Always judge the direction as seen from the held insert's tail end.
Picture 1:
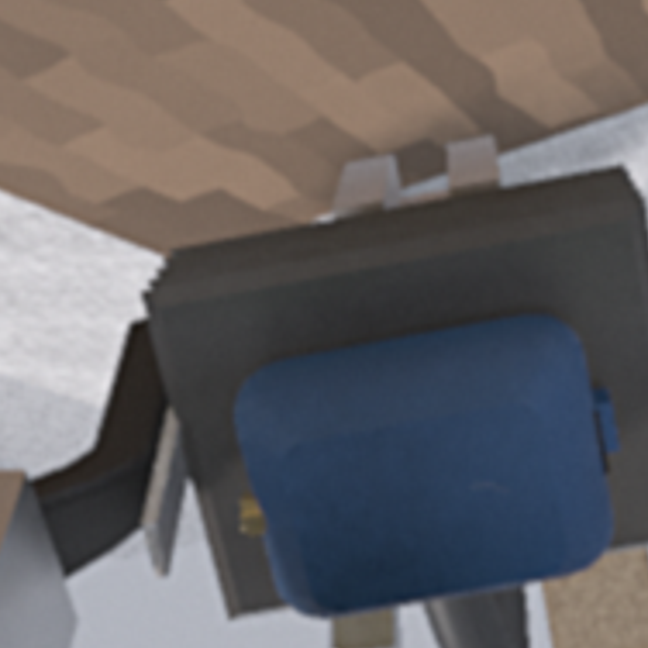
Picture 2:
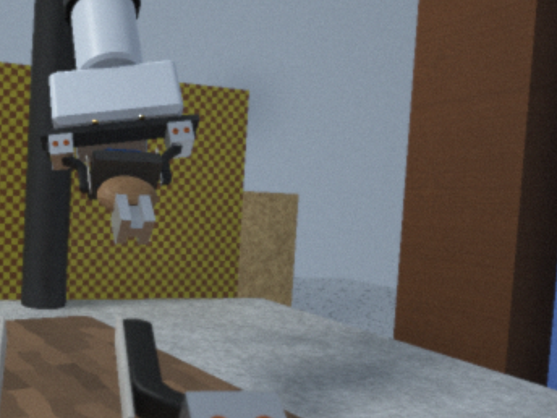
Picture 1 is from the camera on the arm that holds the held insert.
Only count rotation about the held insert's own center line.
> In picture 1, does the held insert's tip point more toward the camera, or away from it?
Away
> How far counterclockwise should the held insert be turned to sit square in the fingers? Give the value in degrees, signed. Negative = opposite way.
-11
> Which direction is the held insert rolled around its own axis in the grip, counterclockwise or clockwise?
Counterclockwise
